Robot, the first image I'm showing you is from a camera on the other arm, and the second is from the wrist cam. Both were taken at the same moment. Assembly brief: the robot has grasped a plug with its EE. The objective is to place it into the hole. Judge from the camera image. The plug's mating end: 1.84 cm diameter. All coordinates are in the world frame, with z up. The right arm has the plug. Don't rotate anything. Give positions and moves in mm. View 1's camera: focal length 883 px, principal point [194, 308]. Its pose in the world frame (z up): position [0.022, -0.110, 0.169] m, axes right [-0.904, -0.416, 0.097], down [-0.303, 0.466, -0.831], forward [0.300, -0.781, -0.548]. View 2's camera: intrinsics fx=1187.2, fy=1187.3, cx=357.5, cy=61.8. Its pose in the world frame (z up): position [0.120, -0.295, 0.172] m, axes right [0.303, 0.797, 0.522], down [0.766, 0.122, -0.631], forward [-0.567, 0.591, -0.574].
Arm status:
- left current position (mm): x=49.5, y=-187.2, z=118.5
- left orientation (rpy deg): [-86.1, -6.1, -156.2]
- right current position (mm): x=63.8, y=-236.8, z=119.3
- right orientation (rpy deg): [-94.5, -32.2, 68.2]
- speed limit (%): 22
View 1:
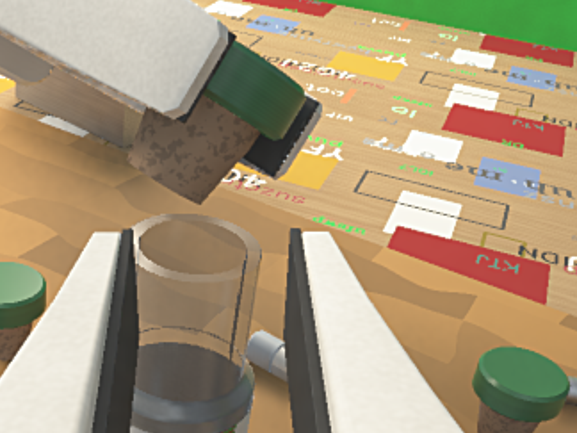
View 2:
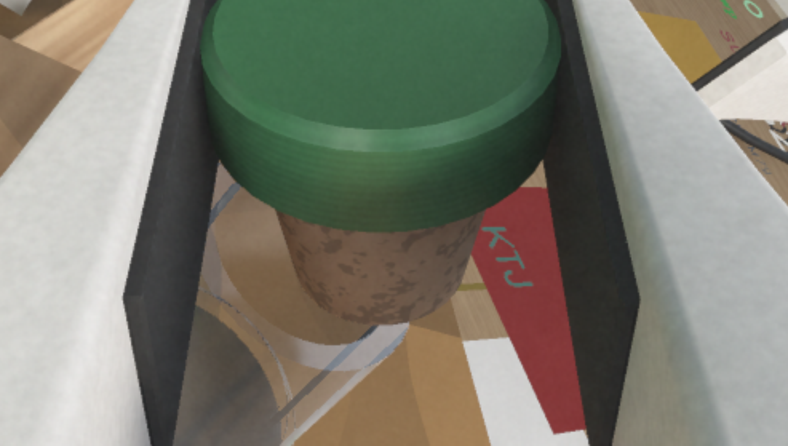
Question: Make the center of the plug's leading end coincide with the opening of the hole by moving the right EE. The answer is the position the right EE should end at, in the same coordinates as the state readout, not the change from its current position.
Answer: x=57.2, y=-236.2, z=109.6
